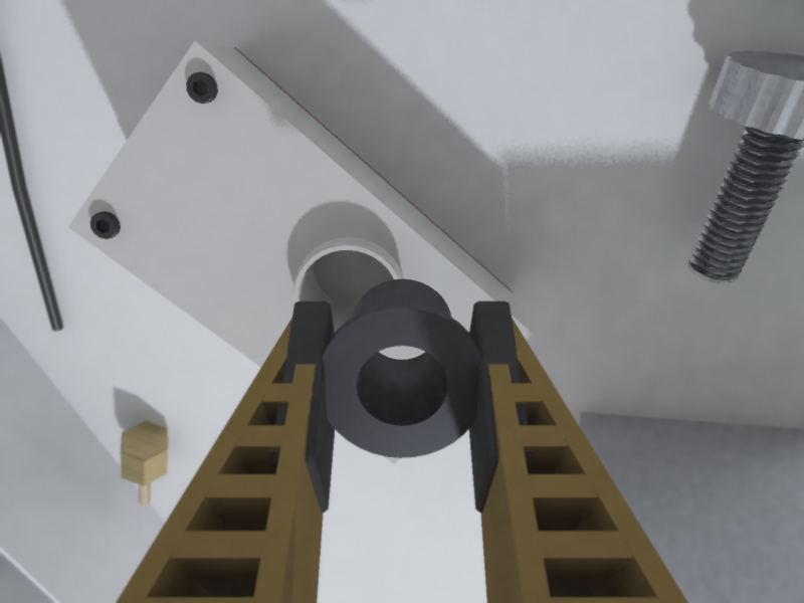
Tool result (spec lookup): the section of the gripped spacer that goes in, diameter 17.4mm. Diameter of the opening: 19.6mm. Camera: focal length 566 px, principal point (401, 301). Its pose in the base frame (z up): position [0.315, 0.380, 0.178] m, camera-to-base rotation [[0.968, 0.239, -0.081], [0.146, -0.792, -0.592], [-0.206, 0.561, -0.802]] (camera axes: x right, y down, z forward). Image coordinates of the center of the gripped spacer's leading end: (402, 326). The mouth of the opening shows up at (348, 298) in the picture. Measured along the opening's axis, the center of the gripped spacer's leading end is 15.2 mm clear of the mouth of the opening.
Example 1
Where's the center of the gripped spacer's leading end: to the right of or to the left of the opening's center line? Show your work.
Leading end at (402, 326), opening at (348, 298)
Gap along the axis ≈ 15.2 mm
Pushed straight in, it lands at (402, 295)
Its miss has a component of 52.8 px to the right
Scale that way ≈ 5.09 px/mm
Offset = 52.8 / 5.09 = 10.4 mm
So: right
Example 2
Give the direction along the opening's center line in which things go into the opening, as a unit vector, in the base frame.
[-0.16, -0.27, -0.95]
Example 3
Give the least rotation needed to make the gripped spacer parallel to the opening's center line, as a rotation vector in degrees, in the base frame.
[0, 0, 0]
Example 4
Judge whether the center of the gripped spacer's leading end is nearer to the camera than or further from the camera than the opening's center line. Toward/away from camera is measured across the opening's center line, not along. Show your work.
Leading end at (402, 326), opening at (348, 298)
Gap along the axis ≈ 15.2 mm
Pushed straight in, it lands at (402, 295)
Its miss has a component of 9.0 px nearer to the camera
Scale that way ≈ 4.75 px/mm
Offset = 9.0 / 4.75 = 1.9 mm
So: nearer
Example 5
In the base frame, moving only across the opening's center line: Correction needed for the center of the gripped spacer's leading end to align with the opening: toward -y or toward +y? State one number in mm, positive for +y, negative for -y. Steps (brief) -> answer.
Move to the right ≈ -10.4 mm, along [0.98, 0.02, -0.17]
Move further from the camera ≈ 1.9 mm, along [0.06, -0.96, 0.26]
y: -10.4 × 0.02 + 1.9 × -0.96 = -2.0 mm
So: -2.0
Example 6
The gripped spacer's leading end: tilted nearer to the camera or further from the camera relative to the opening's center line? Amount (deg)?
0 degrees
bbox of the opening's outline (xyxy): [298, 250, 398, 342]
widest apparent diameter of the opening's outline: 100 px
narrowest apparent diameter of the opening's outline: 92 px
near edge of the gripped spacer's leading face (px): (408, 279)
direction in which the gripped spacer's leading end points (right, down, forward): [0.00, -0.36, 0.93]
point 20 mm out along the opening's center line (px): (337, 341)
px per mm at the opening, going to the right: 5.1
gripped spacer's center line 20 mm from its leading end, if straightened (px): (402, 384)
